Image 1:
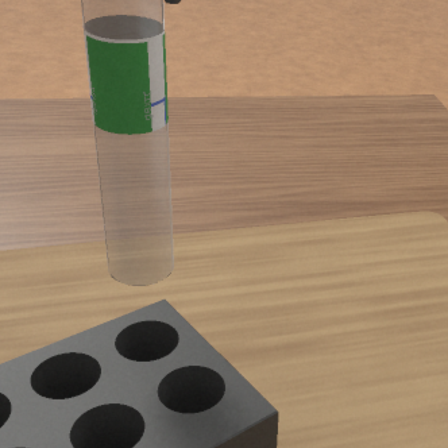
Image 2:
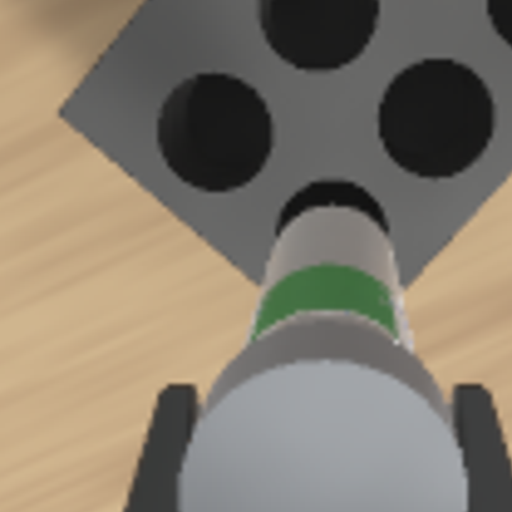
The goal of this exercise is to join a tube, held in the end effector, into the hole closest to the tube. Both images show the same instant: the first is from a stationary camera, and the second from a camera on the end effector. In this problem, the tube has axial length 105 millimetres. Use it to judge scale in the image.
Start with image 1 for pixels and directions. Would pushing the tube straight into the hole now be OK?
Yes. It's lined up and straight, so push it straight in.
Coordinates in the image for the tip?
[141, 268]
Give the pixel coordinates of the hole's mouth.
[147, 340]
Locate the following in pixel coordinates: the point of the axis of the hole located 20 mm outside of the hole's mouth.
[143, 294]
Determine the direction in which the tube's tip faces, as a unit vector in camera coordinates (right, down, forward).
[-0.10, 0.83, 0.55]
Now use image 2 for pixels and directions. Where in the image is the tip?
[332, 266]
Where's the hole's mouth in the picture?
[332, 236]
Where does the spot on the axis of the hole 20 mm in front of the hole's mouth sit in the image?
[332, 255]
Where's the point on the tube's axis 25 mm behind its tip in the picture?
[331, 299]
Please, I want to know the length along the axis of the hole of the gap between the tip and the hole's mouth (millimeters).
30.2
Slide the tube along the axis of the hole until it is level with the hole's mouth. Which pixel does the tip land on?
[332, 236]
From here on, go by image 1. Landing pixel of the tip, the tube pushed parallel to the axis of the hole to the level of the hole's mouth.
[147, 340]
